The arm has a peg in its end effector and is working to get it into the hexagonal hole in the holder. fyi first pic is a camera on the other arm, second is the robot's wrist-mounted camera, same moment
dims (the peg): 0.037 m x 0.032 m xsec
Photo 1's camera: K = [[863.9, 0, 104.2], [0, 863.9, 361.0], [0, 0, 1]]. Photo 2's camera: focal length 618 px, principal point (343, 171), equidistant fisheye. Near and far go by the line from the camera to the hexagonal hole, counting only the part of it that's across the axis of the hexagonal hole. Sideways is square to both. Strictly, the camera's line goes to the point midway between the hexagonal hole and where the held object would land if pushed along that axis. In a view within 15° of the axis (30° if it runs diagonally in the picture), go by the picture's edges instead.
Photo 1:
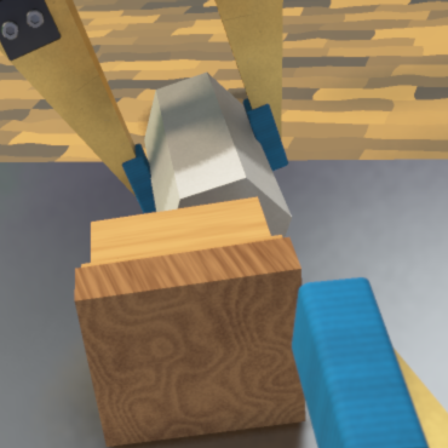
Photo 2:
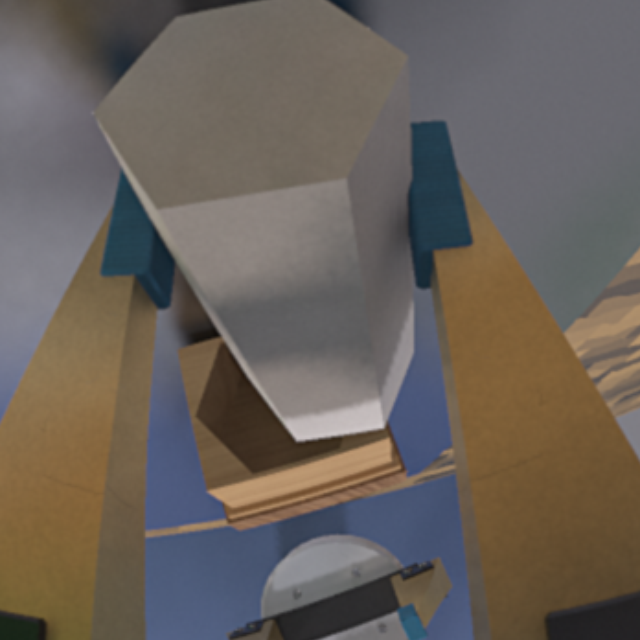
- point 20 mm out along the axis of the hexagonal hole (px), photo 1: (175, 235)
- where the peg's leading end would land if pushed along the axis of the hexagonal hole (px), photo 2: (335, 383)
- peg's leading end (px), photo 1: (227, 237)

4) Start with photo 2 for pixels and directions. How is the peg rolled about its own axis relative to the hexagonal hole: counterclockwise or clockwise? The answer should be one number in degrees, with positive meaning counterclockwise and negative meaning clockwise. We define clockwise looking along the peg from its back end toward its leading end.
-10

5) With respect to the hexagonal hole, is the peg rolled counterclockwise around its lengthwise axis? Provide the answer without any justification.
no

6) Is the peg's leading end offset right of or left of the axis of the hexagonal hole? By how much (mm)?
13.9 mm right

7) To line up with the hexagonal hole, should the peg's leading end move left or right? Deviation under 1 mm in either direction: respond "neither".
left
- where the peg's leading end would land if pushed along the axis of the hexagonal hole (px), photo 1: (232, 257)
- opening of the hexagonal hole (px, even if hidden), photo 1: (181, 271)

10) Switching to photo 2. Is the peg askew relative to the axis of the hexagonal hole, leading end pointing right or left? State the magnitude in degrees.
1 degree right

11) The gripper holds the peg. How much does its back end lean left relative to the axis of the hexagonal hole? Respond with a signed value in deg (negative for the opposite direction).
1
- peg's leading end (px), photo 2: (331, 366)
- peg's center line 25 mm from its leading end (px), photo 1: (215, 197)
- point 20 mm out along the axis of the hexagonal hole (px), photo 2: (259, 361)
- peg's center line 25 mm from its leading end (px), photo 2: (315, 318)
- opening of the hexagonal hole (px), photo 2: (276, 393)
